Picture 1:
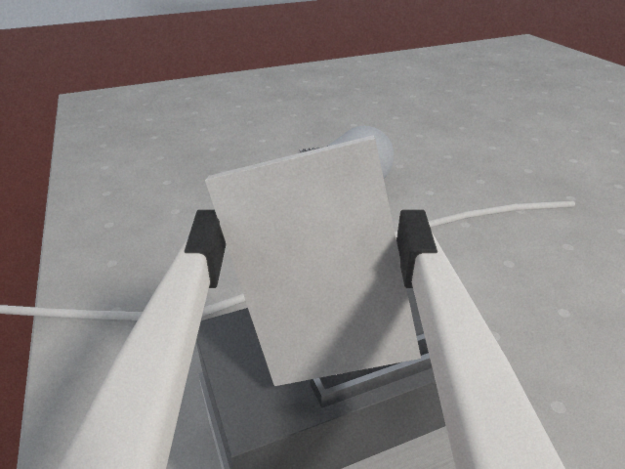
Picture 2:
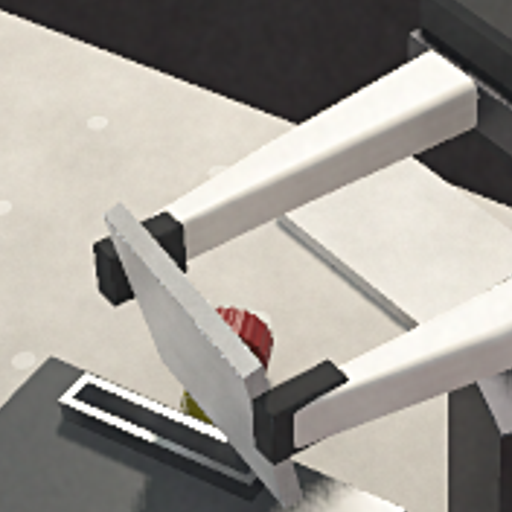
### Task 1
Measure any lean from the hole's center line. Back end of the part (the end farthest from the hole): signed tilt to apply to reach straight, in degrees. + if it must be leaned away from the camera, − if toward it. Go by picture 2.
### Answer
19°

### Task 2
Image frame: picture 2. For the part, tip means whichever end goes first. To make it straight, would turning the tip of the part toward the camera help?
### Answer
Yes

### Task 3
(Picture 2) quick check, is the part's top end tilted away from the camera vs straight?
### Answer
no

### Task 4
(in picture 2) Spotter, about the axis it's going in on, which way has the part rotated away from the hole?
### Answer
Clockwise

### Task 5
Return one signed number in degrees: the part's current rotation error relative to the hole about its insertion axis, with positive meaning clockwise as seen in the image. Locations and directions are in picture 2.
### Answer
22

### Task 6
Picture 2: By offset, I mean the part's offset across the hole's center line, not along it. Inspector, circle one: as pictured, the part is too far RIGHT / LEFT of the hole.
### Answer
Right

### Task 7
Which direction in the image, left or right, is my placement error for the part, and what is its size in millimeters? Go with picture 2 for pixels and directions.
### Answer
Right, 16.3 mm

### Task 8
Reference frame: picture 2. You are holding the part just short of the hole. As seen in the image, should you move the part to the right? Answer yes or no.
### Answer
No

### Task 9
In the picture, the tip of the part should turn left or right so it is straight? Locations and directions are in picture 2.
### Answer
left

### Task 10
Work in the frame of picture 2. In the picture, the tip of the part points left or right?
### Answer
right

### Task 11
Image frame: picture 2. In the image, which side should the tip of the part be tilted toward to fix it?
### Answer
Left

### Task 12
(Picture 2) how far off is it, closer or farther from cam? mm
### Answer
closer, 9.5 mm
